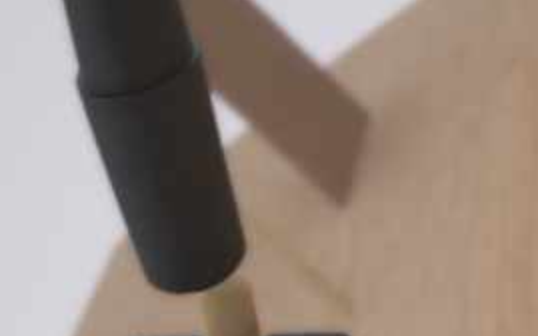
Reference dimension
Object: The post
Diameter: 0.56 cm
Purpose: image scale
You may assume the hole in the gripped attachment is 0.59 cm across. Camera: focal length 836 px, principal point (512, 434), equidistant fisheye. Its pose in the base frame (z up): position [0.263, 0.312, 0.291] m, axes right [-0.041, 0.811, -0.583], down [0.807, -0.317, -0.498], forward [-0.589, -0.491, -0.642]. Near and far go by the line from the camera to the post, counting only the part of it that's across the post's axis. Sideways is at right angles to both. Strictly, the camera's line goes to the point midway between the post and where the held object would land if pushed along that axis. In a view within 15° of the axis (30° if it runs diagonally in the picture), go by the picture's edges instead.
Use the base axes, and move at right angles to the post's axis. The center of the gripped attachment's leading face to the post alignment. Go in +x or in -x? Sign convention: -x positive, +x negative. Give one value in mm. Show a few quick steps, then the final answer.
Move right ≈ 2.1 mm, along [-0.42, 0.68, -0.60]
Move away from the camera ≈ 0.4 mm, along [-0.88, -0.47, 0.08]
x: 2.1 × -0.42 + 0.4 × -0.88 = -1.2 mm
So: 1.2
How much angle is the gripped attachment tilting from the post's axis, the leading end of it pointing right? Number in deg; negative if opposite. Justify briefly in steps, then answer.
Leading end at (195, 257)
20 mm back along its center line: (142, 81)
If it were straight, that would be at (156, 55)
The difference has a component of 16.7 px left
At about 11.98 px/mm, that's 16.7 / 11.98 = 1.4 mm
Its back end leans asin(1.4 / 20) = 4° that way, so its leading end points right
So: 4
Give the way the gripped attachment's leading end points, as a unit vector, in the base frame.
[-0.04, -0.62, -0.79]
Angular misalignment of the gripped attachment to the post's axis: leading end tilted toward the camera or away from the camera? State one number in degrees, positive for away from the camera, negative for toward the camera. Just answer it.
15
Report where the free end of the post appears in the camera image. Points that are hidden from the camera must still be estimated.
(222, 282)
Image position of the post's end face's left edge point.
(200, 288)
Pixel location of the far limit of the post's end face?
(219, 272)
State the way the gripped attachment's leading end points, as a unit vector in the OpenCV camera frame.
[-0.04, 0.56, 0.83]
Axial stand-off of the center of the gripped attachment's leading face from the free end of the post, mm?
3.6 mm
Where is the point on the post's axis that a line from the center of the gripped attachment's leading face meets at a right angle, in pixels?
(215, 250)
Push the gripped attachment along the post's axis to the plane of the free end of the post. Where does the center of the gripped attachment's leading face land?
(202, 289)
